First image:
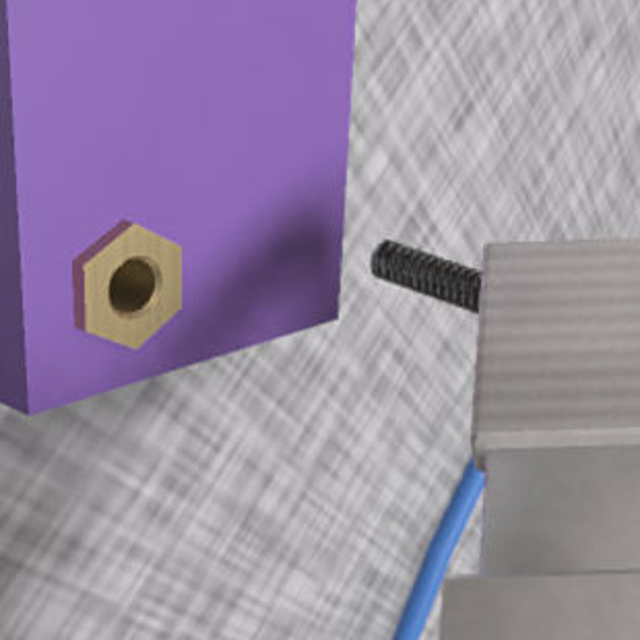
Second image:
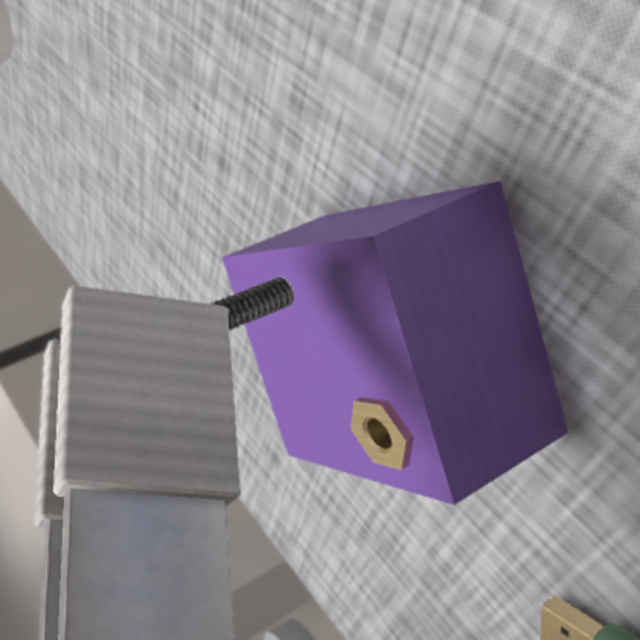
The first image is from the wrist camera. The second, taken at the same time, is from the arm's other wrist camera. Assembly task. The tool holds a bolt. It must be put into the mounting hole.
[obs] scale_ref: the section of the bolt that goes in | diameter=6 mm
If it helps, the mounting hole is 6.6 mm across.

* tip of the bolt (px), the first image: (381, 258)
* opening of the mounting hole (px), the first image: (135, 287)
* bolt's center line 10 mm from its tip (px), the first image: (440, 278)
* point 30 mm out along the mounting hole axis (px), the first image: (331, 357)
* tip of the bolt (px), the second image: (284, 291)
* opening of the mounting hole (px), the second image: (377, 434)
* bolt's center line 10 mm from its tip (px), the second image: (241, 308)
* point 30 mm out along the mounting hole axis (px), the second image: (253, 504)
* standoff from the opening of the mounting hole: 9.7 mm
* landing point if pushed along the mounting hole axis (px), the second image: (324, 273)
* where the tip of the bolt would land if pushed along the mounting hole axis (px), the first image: (329, 242)

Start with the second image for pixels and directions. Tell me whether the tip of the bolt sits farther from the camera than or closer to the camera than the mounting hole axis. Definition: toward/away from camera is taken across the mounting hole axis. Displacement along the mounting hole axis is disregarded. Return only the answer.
closer

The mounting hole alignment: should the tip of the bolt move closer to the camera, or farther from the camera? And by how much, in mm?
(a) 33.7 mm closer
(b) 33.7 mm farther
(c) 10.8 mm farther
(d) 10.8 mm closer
c

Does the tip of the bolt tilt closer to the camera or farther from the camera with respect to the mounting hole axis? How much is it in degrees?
4 degrees farther

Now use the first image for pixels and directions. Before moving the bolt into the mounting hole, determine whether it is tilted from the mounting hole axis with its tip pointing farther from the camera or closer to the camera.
closer
